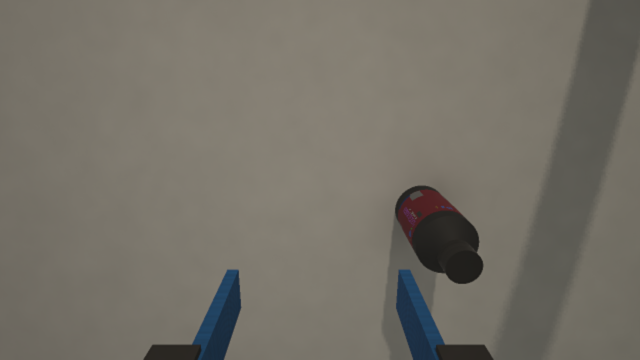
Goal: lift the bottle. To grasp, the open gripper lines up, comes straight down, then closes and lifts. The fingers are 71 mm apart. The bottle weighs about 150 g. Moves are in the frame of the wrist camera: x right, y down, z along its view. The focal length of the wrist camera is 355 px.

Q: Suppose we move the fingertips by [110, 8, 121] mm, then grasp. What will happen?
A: It's held firmly, and lifts cleanly.

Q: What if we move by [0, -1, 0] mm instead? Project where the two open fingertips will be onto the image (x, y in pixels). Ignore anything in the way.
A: [240, 285] and [396, 285]

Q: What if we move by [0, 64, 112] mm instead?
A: [273, 326] and [365, 326]
